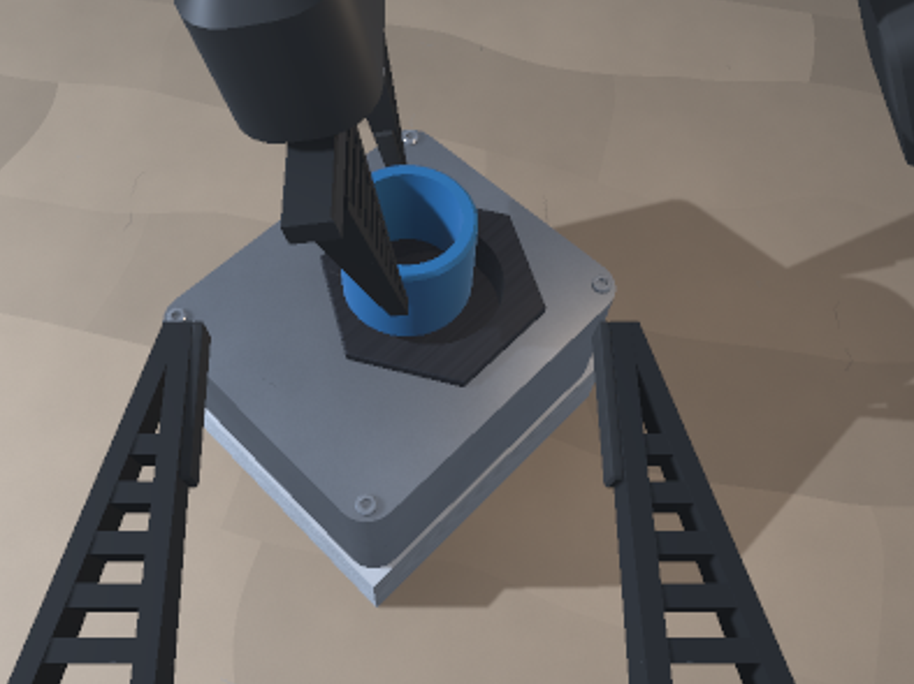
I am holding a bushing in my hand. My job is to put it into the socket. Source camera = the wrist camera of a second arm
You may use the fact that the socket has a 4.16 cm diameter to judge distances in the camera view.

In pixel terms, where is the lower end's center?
(407, 280)
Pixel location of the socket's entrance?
(431, 280)
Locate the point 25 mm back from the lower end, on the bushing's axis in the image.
(406, 227)
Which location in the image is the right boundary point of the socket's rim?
(504, 281)
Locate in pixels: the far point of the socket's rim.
(431, 221)
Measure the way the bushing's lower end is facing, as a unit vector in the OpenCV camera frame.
[0.01, 0.47, 0.88]
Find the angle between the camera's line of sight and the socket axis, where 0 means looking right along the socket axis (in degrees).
33 degrees
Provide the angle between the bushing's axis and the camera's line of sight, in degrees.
33 degrees
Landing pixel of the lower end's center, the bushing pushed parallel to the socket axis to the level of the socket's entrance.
(407, 280)
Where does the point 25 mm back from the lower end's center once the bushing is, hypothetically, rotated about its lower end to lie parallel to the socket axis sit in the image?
(406, 227)
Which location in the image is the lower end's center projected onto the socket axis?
(431, 280)
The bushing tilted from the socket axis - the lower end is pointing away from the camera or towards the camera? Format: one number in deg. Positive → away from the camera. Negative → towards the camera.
0
